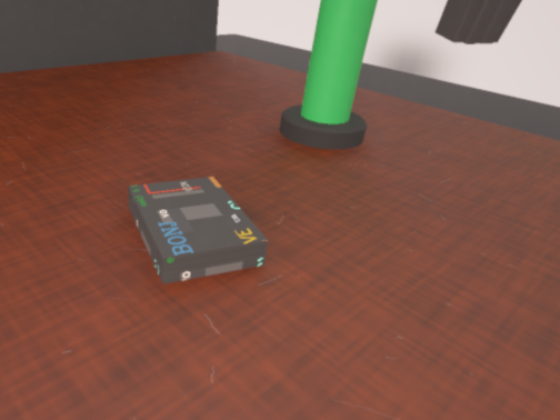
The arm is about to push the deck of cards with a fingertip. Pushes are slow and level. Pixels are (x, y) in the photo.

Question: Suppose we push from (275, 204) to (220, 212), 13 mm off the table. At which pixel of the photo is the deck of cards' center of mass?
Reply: (191, 222)

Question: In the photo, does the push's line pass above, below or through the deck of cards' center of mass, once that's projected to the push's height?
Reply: Through it

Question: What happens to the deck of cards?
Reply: It slides along with almost no turn.
